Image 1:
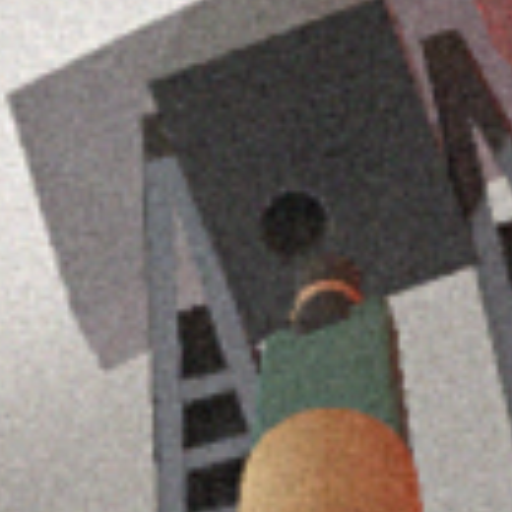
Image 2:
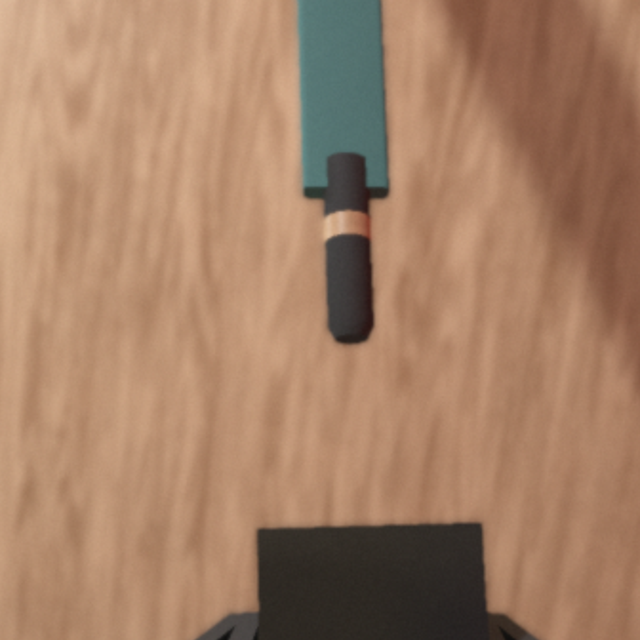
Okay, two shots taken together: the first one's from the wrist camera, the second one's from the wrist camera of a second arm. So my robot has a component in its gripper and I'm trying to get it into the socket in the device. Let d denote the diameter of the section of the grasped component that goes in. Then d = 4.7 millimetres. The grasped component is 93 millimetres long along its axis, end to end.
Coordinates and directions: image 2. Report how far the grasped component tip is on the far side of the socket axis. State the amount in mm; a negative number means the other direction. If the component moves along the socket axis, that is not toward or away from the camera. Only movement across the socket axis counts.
-0.8
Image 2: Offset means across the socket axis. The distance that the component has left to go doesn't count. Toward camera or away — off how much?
0.8 mm toward the camera.
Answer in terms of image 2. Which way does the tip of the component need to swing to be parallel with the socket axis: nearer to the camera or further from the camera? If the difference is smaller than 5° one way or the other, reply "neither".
neither
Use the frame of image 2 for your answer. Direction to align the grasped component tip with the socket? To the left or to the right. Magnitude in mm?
2.4 mm left
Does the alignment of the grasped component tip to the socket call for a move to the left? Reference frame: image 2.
Yes
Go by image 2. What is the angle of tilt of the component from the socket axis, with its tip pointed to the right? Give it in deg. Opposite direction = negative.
0
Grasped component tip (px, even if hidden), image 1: (329, 281)
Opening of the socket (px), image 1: (296, 223)
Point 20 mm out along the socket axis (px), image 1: (292, 283)
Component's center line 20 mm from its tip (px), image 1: (329, 356)
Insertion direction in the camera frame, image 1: [-0.01, -0.26, 0.97]
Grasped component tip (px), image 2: (351, 339)
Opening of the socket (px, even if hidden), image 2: (332, 534)
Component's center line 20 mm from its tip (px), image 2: (344, 144)
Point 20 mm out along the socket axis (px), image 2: (326, 330)
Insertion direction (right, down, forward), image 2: [0.04, 0.99, -0.12]
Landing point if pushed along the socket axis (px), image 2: (358, 532)
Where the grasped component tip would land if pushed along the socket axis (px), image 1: (328, 225)
